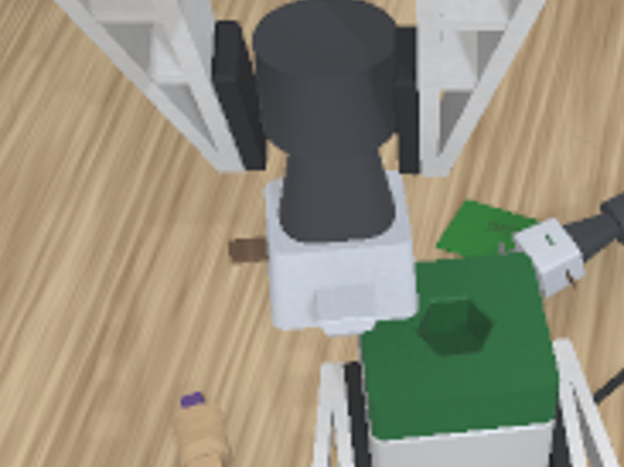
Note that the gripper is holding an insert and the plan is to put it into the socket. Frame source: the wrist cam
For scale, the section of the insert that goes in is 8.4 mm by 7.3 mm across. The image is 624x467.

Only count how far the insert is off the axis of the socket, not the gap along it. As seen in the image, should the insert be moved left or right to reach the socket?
Right

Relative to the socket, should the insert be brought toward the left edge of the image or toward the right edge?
It should be brought toward the right edge.

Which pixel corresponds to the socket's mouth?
(454,325)

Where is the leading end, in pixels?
(344,317)

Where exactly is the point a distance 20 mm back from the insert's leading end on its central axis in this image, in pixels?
(336,206)

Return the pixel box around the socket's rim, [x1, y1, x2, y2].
[417, 297, 490, 353]

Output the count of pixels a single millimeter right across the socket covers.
8.0

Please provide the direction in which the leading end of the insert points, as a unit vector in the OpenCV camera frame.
[-0.03, 0.64, 0.77]

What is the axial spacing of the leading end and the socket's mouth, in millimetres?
3.0 mm

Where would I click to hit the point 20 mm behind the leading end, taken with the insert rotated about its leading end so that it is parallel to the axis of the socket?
(336,206)

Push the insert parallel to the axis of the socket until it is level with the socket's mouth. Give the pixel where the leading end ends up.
(344,332)
